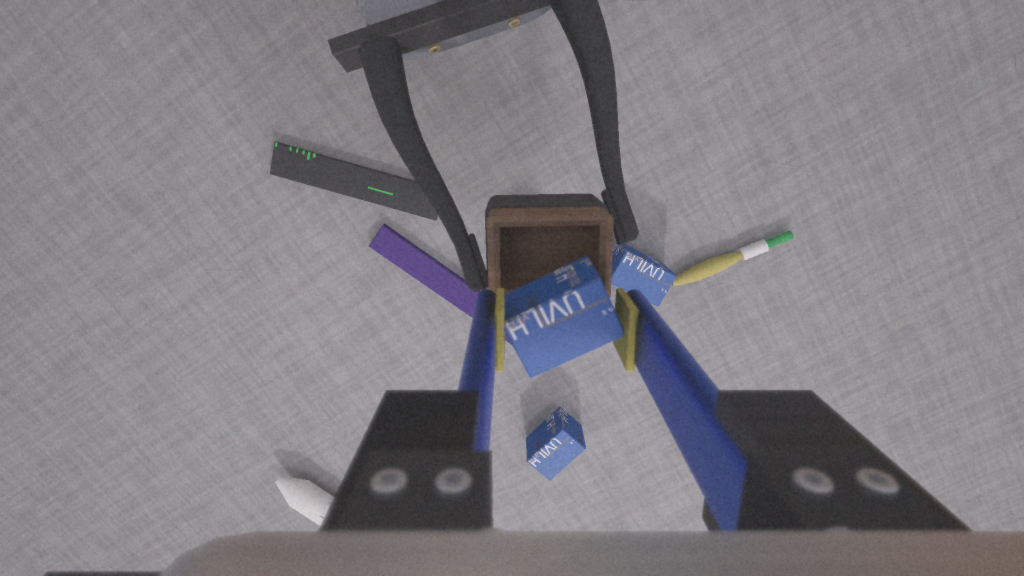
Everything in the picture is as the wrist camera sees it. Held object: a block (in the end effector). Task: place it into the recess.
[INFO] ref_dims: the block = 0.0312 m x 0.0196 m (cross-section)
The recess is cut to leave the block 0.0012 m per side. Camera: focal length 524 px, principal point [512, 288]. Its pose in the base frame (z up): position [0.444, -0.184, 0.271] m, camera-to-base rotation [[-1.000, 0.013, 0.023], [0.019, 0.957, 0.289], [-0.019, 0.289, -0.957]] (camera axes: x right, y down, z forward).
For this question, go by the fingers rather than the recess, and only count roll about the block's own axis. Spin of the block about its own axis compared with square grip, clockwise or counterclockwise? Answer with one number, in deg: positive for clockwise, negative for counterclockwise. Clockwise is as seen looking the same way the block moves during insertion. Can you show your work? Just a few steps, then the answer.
Across its leading end, its midline runs from [516, 319] to [597, 281]
Square in the fingers, that would run from [511, 300] to [600, 300]
So it's rolled about 27° counterclockwise
Final answer: -27

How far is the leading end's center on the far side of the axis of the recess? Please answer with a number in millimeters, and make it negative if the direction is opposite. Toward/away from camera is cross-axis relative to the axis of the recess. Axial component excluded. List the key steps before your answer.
Leading end at [556, 300], recess at [549, 259]
Gap along the axis ≈ 2.7 mm
Pushed straight in, it lands at [555, 298]
Its miss has a component of 38.7 px farther from the camera
Scale that way ≈ 2.83 px/mm
Offset = 38.7 / 2.83 = 13.7 mm
Final answer: 13.7

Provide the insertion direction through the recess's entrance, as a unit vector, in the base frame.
[0.02, 0.00, -1.00]

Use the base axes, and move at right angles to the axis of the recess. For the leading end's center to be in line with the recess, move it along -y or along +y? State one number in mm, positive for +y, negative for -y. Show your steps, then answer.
Move right ≈ 1.5 mm, along [-0.97, -0.26, -0.02]
Move farther from the camera ≈ -13.7 mm, along [-0.26, 0.97, -0.01]
y: 1.5 × -0.26 + -13.7 × 0.97 = -13.7 mm
Final answer: -13.7

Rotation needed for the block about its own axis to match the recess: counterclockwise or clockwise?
Clockwise

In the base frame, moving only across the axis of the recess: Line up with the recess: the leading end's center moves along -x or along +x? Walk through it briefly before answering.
Move right ≈ 1.5 mm, along [-0.97, -0.26, -0.02]
Move farther from the camera ≈ -13.7 mm, along [-0.26, 0.97, -0.01]
x: 1.5 × -0.97 + -13.7 × -0.26 = 2.1 mm
Final answer: +x

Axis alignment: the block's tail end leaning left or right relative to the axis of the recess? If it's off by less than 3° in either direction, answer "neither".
neither

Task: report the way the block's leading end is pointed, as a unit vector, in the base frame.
[0.02, 0.00, -1.00]

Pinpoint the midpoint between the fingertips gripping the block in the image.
[559, 315]

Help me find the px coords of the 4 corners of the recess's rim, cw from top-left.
[499, 228], [601, 226], [599, 289], [500, 291]

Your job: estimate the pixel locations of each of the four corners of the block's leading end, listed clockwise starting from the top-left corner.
[504, 296], [585, 257], [608, 304], [528, 341]

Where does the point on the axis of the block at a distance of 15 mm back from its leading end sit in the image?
[560, 315]

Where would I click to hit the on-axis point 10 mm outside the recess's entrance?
[552, 267]

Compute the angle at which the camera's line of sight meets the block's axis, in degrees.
19

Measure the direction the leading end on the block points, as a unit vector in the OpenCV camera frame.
[0.00, -0.29, 0.96]

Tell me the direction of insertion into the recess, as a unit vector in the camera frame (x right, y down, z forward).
[0.00, -0.29, 0.96]

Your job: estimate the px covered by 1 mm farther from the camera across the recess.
2.9

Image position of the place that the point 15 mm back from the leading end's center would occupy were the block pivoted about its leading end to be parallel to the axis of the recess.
[560, 315]
